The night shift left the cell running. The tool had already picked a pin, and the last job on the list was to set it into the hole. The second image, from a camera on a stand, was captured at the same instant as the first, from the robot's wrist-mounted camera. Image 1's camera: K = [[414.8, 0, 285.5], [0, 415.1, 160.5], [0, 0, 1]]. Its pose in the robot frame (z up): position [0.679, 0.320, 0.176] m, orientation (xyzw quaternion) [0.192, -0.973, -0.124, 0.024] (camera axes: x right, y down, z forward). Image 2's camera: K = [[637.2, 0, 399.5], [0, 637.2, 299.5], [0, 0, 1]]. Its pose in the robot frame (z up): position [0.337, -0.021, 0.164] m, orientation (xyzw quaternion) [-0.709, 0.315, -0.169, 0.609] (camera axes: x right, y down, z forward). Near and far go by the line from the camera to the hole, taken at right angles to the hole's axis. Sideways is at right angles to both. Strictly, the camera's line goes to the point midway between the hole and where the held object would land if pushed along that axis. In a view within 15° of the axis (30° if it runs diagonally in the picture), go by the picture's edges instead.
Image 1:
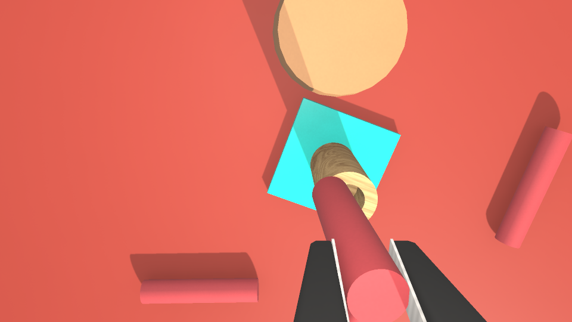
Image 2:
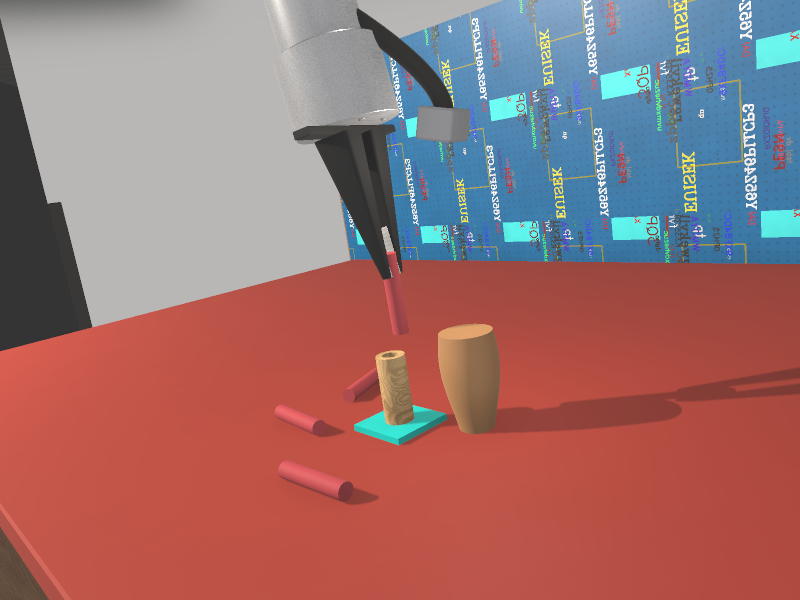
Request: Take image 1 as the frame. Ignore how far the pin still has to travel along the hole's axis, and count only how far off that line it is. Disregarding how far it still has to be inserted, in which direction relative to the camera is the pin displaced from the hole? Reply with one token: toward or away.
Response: toward

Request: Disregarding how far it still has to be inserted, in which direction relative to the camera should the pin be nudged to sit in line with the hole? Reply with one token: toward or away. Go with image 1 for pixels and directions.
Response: away

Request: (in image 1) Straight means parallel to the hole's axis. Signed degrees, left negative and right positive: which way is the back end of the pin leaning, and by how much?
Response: +2.6°

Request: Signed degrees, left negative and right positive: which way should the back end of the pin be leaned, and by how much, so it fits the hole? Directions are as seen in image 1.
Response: -2.6°
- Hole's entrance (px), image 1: [347, 200]
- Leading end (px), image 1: [330, 193]
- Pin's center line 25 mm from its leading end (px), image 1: [343, 221]
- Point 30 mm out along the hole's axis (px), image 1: [361, 232]
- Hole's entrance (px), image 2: [390, 354]
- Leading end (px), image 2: [401, 332]
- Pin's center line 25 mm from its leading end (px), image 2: [395, 302]
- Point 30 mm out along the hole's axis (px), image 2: [384, 318]
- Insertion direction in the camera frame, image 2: [0.14, 0.97, 0.20]
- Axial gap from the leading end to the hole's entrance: 15.8 mm
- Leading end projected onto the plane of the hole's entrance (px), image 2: [404, 351]
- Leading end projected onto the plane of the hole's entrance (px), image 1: [326, 180]

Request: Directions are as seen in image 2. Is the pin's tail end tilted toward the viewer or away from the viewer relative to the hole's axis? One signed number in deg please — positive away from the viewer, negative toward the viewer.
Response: -2.4

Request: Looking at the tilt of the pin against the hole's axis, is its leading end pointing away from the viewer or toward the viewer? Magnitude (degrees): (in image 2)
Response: Away, 2.4°
